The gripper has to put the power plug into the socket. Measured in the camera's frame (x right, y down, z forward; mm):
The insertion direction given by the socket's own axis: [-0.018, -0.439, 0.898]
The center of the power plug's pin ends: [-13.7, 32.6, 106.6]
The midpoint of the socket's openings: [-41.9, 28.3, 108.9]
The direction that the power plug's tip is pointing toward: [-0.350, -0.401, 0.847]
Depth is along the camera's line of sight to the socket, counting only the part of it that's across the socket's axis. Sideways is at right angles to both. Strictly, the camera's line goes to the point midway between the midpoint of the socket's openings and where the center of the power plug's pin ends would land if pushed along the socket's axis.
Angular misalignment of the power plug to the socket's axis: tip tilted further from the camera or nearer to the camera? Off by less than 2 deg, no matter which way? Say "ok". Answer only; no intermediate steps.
further
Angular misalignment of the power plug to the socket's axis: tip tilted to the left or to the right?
left
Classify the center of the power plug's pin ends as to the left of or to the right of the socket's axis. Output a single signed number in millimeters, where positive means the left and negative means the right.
-27.5
